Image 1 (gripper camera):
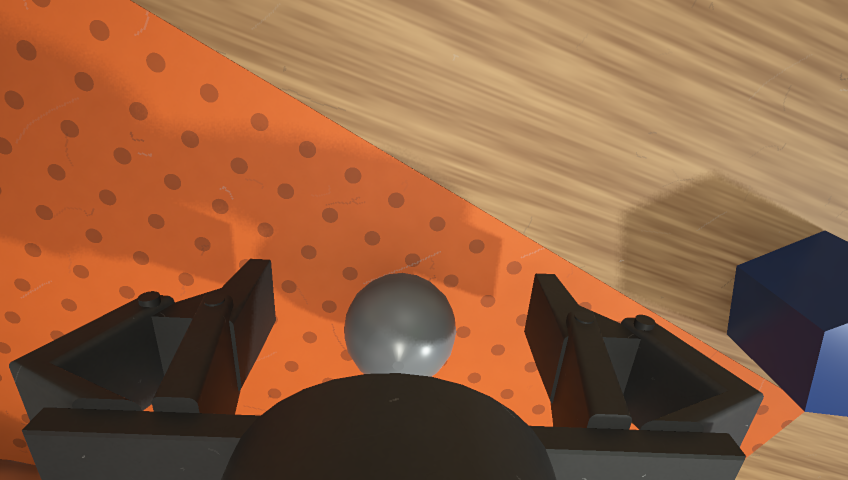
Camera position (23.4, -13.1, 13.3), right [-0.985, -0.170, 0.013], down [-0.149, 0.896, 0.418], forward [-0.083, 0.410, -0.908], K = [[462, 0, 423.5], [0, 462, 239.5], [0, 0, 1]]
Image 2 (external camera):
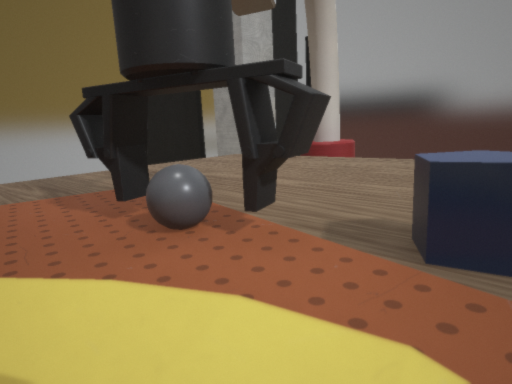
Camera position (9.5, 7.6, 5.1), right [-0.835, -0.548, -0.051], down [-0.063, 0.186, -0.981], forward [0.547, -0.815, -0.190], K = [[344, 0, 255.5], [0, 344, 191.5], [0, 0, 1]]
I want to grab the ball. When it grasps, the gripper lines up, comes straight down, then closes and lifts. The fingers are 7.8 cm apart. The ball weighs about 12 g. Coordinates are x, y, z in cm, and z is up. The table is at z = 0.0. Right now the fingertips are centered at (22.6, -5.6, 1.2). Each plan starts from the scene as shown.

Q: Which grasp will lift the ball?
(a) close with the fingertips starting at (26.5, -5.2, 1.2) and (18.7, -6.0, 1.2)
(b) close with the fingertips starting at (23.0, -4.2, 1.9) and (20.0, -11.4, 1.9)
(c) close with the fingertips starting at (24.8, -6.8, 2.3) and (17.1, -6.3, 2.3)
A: (a)

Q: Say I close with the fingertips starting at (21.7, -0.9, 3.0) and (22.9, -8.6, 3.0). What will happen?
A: It slips out of the fingers as they lift.

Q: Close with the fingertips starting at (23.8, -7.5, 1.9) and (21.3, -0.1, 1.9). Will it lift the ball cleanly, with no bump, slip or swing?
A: Yes
